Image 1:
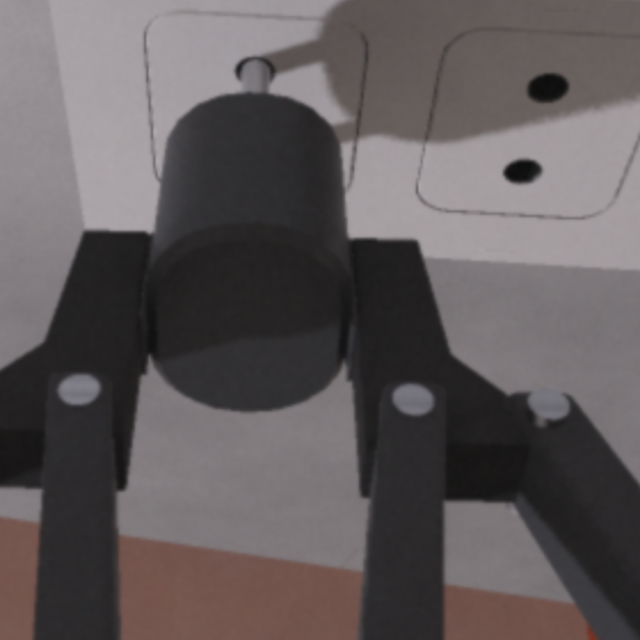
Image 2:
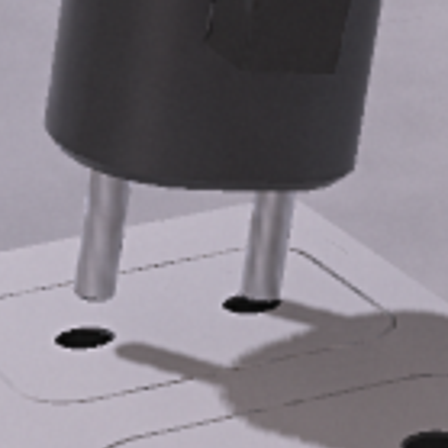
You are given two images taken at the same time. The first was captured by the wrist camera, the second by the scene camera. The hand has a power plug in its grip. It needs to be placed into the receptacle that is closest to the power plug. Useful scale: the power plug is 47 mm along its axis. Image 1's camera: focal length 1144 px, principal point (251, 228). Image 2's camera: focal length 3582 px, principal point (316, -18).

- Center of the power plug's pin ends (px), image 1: (254, 122)
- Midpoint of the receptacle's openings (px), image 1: (254, 115)
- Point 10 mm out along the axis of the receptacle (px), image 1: (249, 162)
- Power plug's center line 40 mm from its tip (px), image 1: (249, 295)
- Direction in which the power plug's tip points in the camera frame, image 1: [0.02, -0.63, 0.77]
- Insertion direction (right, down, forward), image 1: [0.07, -0.78, 0.63]
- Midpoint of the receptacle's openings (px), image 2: (169, 320)
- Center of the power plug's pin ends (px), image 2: (176, 297)
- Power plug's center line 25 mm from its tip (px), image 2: (211, 69)
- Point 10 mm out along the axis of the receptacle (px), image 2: (162, 231)
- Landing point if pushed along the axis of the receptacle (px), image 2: (178, 319)
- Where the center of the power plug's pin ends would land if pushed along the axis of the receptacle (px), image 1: (255, 111)
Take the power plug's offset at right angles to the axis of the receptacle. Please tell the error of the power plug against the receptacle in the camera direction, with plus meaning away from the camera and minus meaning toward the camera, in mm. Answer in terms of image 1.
-1.0 mm
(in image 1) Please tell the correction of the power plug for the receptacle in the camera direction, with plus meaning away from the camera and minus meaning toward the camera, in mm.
+1.0 mm
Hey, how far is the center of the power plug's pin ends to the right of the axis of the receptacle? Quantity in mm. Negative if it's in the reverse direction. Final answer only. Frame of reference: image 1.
0.1
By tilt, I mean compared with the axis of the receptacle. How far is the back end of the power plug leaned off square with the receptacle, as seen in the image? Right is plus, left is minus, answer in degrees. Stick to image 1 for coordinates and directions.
2°
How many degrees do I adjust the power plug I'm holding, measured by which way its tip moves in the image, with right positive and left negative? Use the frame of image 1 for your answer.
2°
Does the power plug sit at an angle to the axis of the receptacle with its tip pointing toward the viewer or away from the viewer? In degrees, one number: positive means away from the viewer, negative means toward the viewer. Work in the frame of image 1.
12
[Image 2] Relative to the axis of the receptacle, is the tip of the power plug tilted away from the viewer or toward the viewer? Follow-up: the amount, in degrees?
Toward, 2°
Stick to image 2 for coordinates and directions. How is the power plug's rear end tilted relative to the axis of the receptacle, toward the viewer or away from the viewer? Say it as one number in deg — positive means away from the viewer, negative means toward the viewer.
2
